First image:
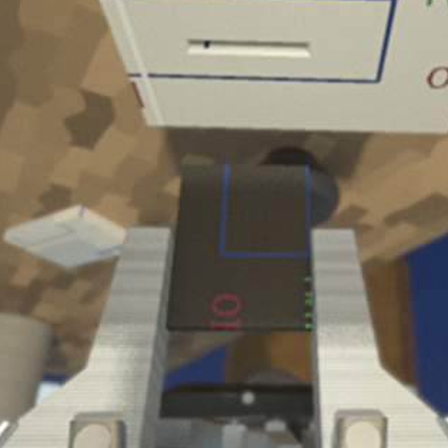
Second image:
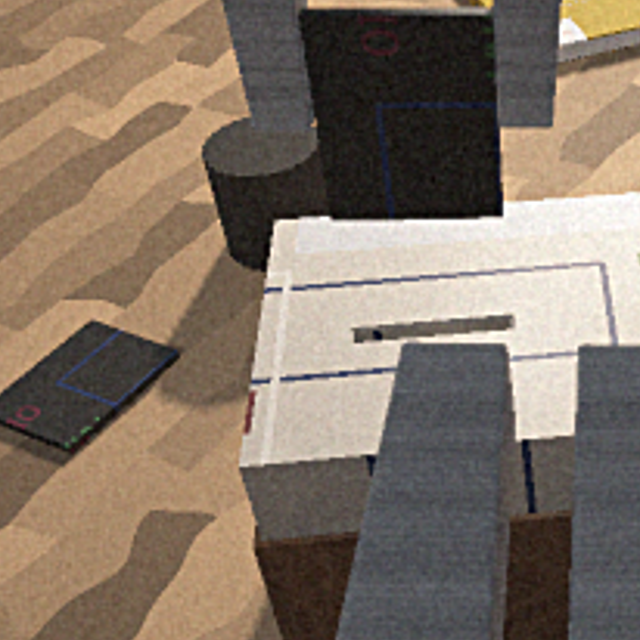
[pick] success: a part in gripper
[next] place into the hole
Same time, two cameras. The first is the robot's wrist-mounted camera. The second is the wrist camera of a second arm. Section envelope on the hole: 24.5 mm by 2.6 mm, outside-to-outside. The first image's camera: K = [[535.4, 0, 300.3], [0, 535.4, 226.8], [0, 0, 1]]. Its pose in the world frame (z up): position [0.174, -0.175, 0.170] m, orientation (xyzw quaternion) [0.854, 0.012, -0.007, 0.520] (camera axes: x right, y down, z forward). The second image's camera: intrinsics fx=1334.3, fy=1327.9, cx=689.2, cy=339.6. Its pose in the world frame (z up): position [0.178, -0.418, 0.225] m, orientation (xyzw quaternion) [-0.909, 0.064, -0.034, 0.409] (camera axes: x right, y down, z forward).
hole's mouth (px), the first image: (247, 47)
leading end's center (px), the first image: (245, 167)
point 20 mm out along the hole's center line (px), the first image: (240, 125)
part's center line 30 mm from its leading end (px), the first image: (240, 318)
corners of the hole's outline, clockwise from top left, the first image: (187, 41), (307, 44), (307, 54), (189, 51)
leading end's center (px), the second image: (418, 216)
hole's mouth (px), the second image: (433, 328)
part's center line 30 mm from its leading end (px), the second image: (398, 24)
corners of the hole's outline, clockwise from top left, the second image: (353, 329), (511, 316), (511, 327), (353, 340)
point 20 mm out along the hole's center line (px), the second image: (416, 226)
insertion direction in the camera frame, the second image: [-0.01, 0.75, 0.66]
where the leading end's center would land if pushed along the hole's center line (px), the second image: (439, 350)
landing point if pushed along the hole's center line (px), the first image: (254, 67)
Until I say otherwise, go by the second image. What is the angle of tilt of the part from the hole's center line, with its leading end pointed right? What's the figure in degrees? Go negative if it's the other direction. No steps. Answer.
-2
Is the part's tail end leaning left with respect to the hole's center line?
no
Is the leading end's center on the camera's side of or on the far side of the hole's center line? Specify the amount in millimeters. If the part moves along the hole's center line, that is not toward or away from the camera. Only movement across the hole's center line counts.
camera's side, 5.6 mm
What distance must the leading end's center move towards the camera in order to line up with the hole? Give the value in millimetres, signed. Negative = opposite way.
-5.6
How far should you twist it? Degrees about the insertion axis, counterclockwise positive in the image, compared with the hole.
+2
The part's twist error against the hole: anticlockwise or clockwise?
The twist error is clockwise.
